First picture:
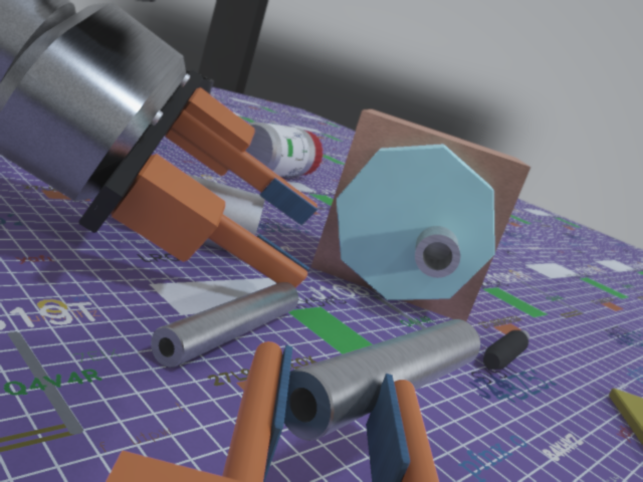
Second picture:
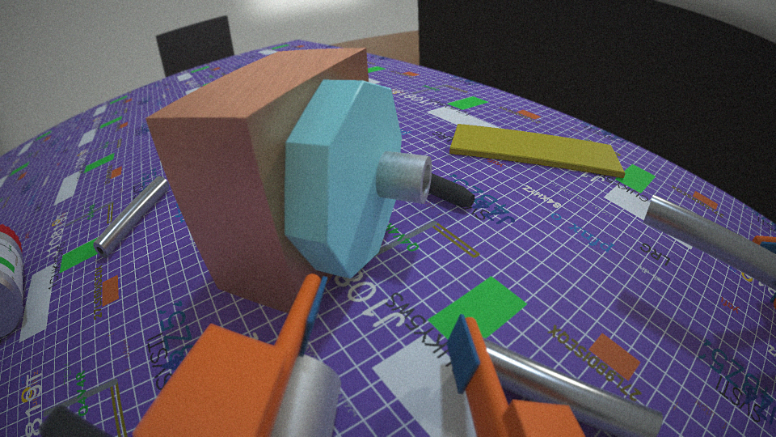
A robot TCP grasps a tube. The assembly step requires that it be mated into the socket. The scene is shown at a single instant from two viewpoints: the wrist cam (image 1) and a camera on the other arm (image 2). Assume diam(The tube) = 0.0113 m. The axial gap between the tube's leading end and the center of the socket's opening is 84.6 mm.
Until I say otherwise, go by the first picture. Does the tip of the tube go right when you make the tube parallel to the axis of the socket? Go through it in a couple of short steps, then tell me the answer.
Tip at [458, 342]
50 mm back along its center line: [350, 385]
If it were straight, that would be at [472, 461]
The difference has a component of 125.2 px left
At about 5.89 px/mm, that's 125.2 / 5.89 = 21.3 mm
Its rear end leans asin(21.3 / 50) = 25° that way, so its tip points right
Answer: No
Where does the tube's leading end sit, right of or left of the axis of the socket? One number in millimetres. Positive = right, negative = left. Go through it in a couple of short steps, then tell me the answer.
Tip at [458, 342], socket at [437, 256]
Gap along the axis ≈ 84.6 mm
Pushed straight in, it lands at [447, 256]
Its miss has a component of 10.1 px right
Scale that way ≈ 2.61 px/mm
Offset = 10.1 / 2.61 = 3.9 mm
Answer: 3.9
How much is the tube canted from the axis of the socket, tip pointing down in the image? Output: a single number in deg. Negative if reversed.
10
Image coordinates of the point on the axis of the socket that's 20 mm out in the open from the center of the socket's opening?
[438, 270]
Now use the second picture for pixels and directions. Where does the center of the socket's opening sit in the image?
[426, 180]
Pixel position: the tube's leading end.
[648, 208]
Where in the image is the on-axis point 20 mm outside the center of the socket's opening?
[480, 188]
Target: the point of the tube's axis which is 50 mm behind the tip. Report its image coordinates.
[759, 263]
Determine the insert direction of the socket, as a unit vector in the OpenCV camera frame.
[-0.94, -0.16, 0.29]
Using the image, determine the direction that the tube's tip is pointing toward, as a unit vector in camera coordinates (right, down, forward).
[-0.68, -0.38, 0.62]
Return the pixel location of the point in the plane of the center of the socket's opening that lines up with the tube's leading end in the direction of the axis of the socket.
[428, 171]
